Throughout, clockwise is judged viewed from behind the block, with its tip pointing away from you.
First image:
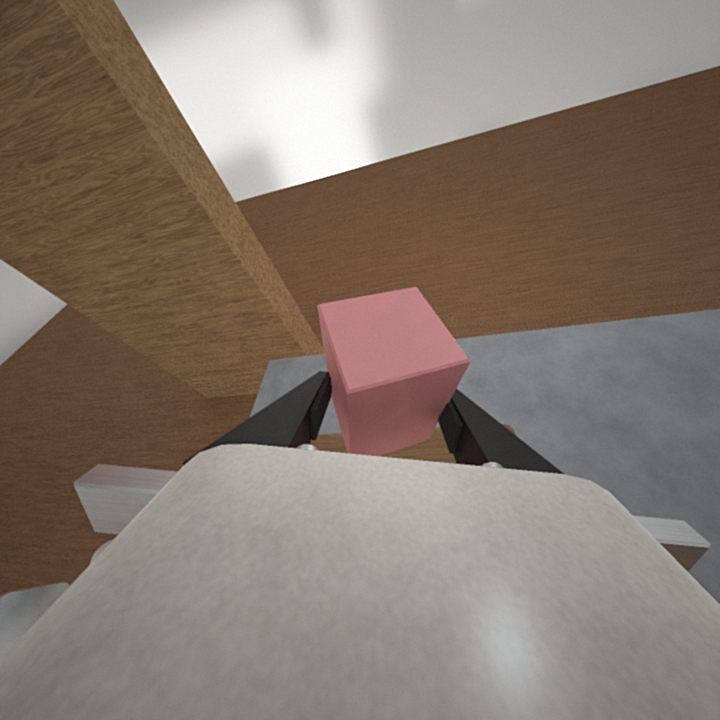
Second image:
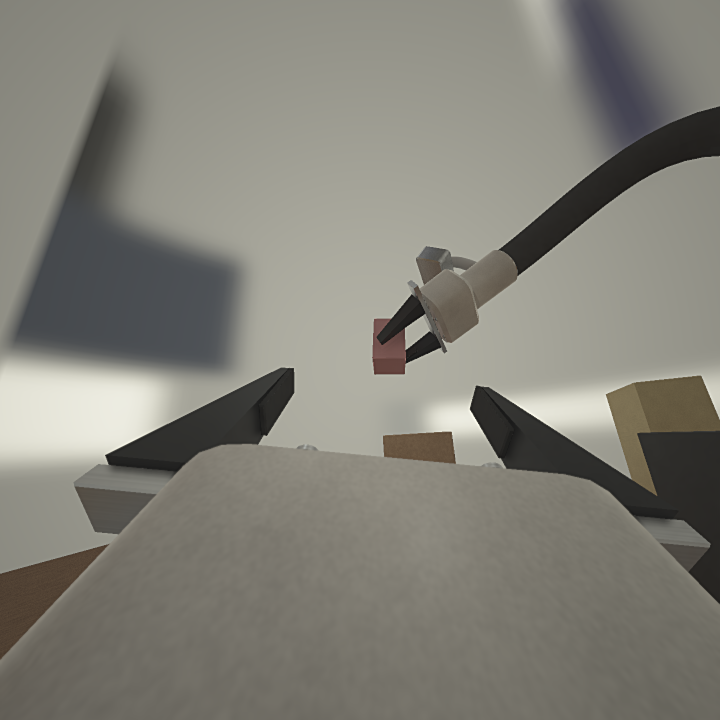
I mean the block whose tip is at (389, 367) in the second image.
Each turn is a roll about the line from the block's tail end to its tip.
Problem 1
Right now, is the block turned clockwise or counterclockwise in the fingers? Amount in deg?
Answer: counterclockwise, 23.0 deg
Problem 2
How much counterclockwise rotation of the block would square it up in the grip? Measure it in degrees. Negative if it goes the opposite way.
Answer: -23.0
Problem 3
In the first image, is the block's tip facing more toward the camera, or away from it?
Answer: away
